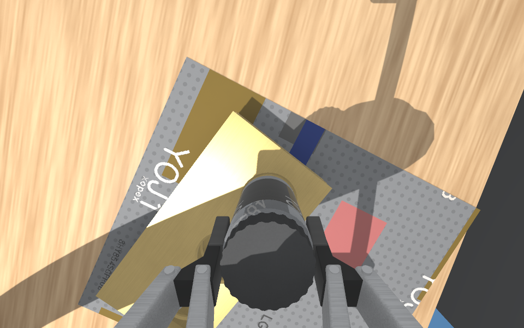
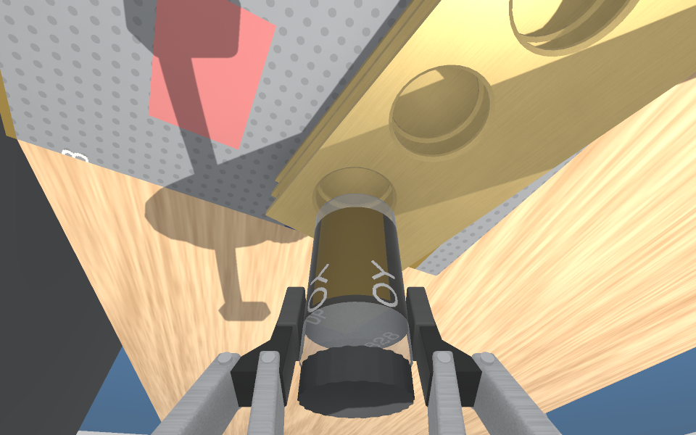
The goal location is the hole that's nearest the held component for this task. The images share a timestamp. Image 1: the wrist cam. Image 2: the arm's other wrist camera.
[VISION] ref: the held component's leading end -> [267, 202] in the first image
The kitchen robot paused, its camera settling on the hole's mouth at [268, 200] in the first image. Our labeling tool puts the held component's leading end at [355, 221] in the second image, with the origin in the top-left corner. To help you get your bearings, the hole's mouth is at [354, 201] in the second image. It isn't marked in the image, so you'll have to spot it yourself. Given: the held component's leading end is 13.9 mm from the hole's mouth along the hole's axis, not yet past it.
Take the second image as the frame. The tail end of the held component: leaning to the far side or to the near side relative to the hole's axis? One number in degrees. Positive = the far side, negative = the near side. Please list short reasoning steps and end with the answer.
If it were straight, the held component would be seen about 45° from end-on
It's seen about 45° from end-on
Its tail end leans 45 - 45 = 0°
So: 0
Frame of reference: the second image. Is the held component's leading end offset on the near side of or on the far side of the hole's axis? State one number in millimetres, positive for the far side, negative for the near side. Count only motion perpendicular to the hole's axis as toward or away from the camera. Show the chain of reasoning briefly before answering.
The second image: leading end at [355, 221], hole at [354, 201]
The first image: leading end at [267, 202], hole at [268, 200]
Let g be the gap along the axis, d the offset away from the second image's camera, and s the offset to the right in the second image
s ≈ 0.7 mm
In the second image it looks 11.7 mm out along the axis: 0.67 g + 0.74 d = 11.7
In the first image it looks 1.1 mm out along the axis: 0.3 g - 0.95 d - 0.01 s = 1.1
Solving: g = 13.9 mm, d = 3.2 mm
So: 3.2
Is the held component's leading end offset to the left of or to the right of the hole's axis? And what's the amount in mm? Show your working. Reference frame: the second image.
Leading end at [355, 221], hole at [354, 201]
Gap along the axis ≈ 13.9 mm
Pushed straight in, it lands at [355, 205]
Its miss has a component of 1.1 px right
Scale that way ≈ 1.6 px/mm
Offset = 1.1 / 1.6 = 0.7 mm
So: right, 0.7 mm
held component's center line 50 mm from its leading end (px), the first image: [267, 226]
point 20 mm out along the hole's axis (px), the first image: [268, 208]
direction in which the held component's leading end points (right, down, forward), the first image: [0.00, -0.14, 0.99]
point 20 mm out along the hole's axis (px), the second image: [354, 224]
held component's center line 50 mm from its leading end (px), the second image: [355, 294]
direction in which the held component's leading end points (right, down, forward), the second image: [0.00, -0.69, 0.72]
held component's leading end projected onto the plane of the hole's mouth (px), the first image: [267, 197]
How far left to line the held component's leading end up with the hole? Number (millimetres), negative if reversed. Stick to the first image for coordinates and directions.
-0.7
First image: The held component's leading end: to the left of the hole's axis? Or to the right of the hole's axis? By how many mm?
left, 0.7 mm
